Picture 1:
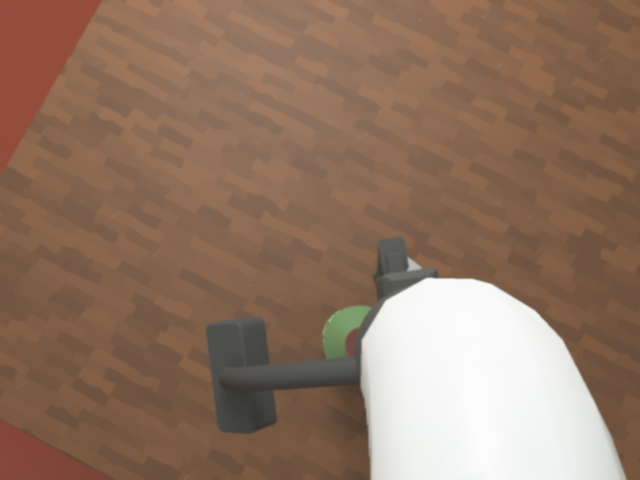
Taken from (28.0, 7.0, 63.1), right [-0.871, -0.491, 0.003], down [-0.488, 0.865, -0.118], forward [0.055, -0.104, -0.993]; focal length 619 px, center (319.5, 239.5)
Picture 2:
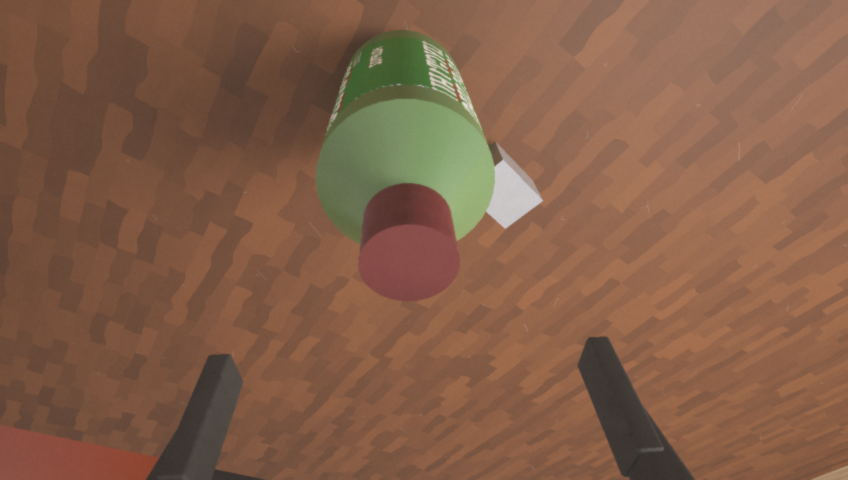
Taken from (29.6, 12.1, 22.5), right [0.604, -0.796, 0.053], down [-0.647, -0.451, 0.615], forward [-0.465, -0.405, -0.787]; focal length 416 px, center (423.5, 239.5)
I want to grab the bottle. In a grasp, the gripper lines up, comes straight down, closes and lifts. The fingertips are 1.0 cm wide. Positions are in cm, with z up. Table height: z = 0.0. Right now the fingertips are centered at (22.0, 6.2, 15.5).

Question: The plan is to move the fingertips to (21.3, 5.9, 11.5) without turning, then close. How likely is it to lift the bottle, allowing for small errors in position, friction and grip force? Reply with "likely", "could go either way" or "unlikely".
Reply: unlikely
